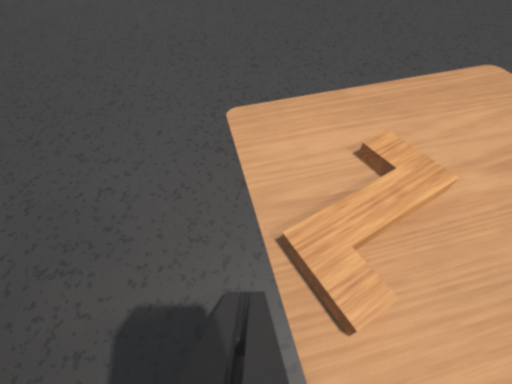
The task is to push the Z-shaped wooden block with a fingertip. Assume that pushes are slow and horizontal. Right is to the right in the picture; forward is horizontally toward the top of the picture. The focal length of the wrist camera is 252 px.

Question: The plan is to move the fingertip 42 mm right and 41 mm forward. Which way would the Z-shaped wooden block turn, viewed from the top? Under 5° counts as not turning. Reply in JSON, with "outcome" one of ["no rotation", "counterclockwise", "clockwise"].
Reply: {"outcome": "clockwise"}
